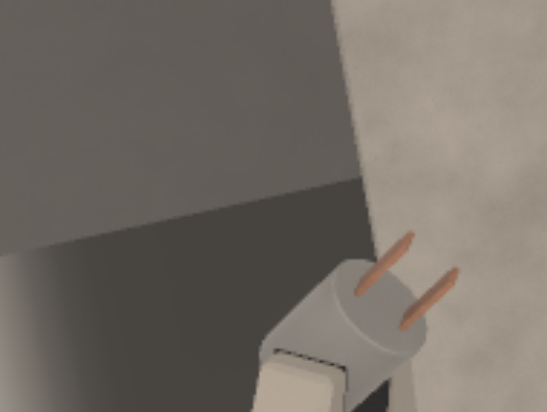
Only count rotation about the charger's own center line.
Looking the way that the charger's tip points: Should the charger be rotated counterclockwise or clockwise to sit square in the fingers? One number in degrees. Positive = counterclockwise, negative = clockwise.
13

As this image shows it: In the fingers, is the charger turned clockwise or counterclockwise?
counterclockwise
